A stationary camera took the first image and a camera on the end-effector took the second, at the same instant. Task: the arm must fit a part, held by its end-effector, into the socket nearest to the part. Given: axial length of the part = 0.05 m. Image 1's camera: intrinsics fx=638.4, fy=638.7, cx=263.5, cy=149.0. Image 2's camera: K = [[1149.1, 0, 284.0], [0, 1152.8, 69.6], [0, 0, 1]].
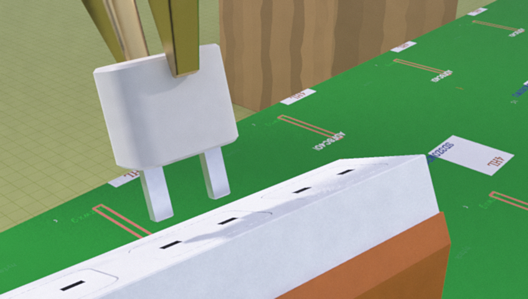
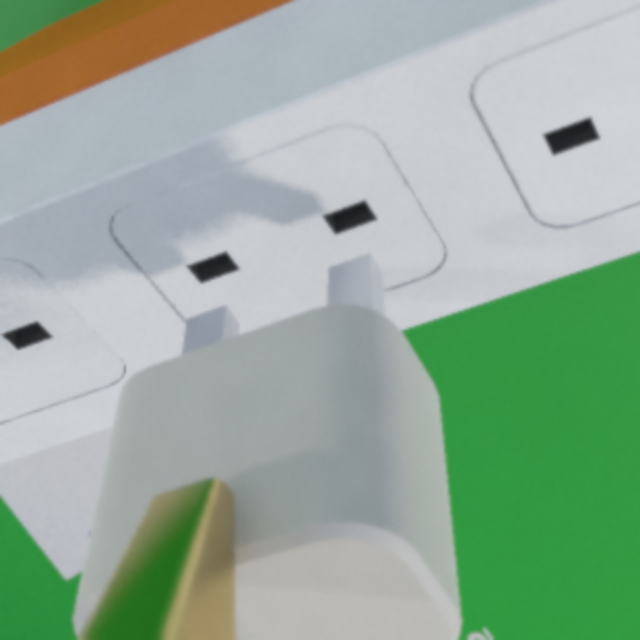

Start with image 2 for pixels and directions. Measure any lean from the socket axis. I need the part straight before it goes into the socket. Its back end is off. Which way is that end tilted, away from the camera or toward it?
Toward the camera.
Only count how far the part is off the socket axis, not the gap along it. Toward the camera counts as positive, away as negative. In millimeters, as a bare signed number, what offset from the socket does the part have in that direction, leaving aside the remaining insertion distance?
-1
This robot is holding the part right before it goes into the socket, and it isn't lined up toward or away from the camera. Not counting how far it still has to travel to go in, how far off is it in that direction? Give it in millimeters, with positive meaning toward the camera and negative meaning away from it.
-1 mm
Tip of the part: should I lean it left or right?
Left.
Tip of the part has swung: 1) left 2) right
2
